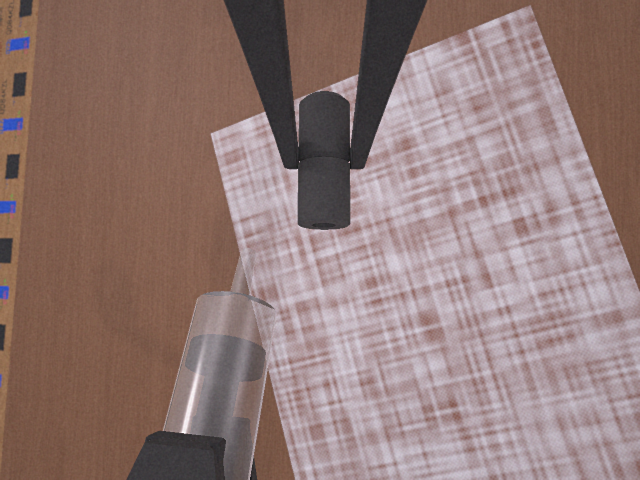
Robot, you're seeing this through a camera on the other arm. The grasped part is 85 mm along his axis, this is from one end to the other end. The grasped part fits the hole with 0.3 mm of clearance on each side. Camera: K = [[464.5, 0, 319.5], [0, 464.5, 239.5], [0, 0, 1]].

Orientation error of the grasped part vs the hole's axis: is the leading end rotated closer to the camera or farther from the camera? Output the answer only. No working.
farther
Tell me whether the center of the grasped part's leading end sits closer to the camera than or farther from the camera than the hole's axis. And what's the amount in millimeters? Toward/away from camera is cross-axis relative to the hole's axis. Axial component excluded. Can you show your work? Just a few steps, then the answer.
Leading end at [248, 251], hole at [323, 225]
Gap along the axis ≈ 4.6 mm
Pushed straight in, it lands at [249, 236]
Its miss has a component of 12.5 px farther from the camera
Scale that way ≈ 0.64 px/mm
Offset = 12.5 / 0.64 = 19.5 mm
So: farther, 19.5 mm
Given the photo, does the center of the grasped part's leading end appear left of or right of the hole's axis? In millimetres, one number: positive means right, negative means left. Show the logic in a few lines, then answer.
Leading end at [248, 251], hole at [323, 225]
Gap along the axis ≈ 4.6 mm
Pushed straight in, it lands at [249, 236]
Its miss has a component of 74.0 px left
Scale that way ≈ 3.68 px/mm
Offset = 74.0 / 3.68 = 20.1 mm
So: -20.1
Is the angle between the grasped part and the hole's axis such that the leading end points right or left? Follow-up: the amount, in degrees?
right, 7°
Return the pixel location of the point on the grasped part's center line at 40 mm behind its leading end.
[219, 392]
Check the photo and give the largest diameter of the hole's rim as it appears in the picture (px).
24 px
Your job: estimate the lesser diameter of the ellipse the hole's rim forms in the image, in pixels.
5 px
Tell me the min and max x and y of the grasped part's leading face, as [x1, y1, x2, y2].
[241, 247, 256, 255]
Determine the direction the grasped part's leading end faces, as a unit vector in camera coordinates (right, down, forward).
[0.10, -0.85, 0.52]
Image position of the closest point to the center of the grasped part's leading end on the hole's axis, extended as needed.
[323, 243]
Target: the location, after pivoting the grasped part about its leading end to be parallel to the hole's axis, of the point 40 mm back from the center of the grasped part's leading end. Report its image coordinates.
[244, 395]
